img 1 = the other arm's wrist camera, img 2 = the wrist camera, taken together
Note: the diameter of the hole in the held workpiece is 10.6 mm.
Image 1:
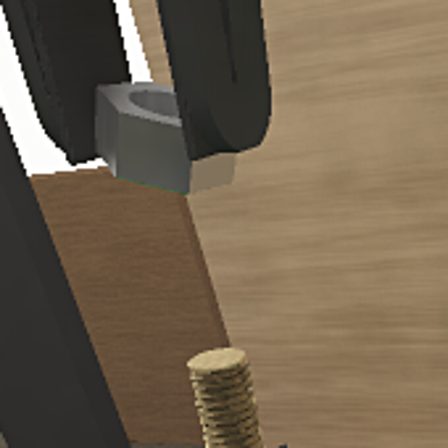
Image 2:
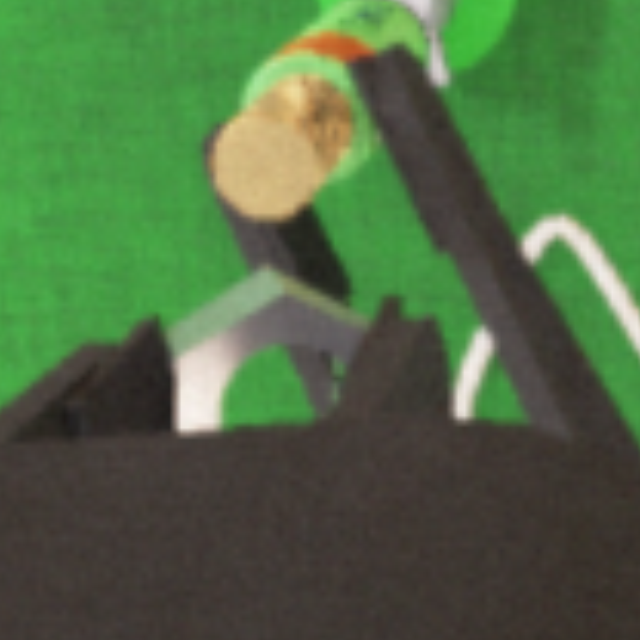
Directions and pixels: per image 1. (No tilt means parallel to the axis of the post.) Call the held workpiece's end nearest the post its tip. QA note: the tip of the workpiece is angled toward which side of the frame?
Left
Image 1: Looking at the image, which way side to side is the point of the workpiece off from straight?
Left
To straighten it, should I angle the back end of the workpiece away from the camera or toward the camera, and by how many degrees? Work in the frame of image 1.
Away from the camera, 13 degrees
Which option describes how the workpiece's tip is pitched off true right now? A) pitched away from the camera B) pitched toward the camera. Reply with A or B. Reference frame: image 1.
A
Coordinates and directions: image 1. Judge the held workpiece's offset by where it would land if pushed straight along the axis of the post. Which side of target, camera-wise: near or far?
Near.
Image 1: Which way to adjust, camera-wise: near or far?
Far.
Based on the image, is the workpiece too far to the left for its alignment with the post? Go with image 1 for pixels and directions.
Yes
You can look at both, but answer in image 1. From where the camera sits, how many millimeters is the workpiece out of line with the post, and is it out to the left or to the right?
1.8 mm, to the left
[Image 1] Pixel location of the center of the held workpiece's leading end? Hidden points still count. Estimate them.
(164, 168)
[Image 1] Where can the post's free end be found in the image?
(217, 358)
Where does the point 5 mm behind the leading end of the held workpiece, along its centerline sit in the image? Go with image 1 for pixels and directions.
(167, 131)
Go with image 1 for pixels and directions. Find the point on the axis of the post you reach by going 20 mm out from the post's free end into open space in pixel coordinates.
(191, 235)
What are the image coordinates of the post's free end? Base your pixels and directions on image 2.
(264, 167)
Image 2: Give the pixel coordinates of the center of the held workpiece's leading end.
(269, 381)
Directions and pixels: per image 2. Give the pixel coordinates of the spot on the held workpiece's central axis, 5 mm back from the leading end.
(280, 399)
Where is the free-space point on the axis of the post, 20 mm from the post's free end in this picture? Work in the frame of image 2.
(215, 221)
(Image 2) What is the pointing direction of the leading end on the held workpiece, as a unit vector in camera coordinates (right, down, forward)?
[-0.35, -0.27, 0.90]
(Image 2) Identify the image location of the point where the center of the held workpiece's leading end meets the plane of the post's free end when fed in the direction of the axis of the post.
(338, 273)
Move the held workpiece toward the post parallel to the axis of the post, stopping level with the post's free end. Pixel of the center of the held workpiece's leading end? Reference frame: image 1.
(211, 384)
